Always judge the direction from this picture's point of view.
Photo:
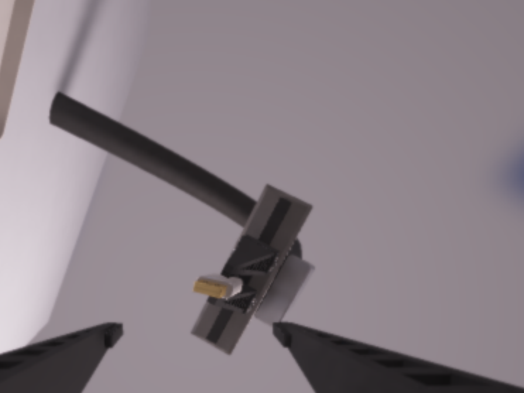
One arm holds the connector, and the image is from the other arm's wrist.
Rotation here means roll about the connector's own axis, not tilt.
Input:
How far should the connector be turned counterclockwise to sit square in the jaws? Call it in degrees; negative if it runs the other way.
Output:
-15
